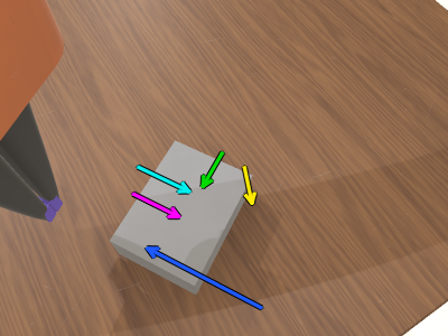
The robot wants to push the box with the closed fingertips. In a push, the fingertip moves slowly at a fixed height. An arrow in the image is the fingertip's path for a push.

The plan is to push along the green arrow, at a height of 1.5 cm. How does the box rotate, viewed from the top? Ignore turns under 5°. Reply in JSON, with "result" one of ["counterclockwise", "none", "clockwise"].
{"result": "none"}
